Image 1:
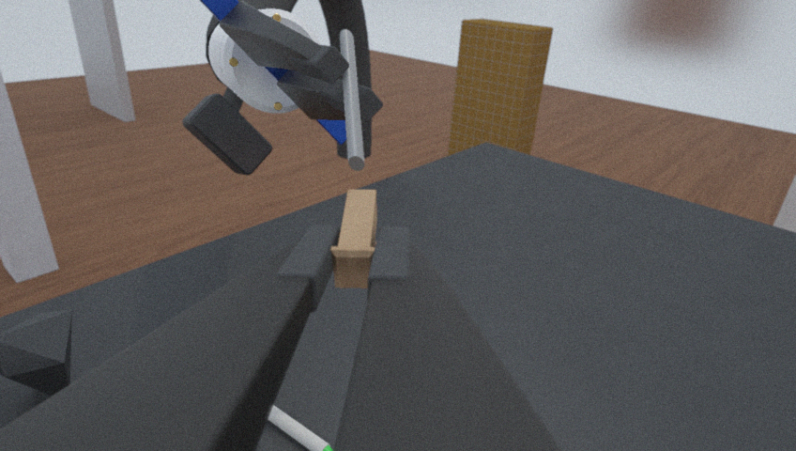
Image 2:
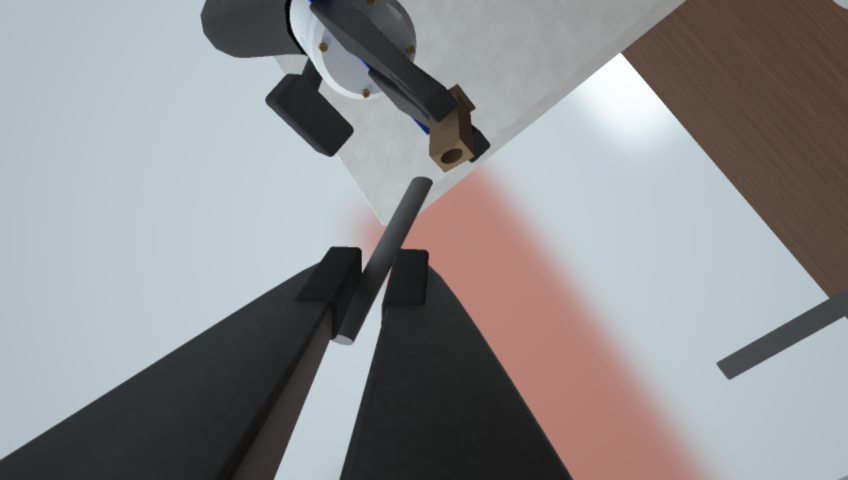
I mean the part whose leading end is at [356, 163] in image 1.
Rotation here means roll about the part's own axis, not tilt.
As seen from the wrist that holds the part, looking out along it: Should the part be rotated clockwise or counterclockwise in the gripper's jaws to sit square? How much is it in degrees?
Clockwise, 27.3°

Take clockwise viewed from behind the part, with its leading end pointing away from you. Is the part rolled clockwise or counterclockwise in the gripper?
Counterclockwise

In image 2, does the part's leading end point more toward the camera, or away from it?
Away

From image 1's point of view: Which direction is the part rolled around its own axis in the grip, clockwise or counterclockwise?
Clockwise
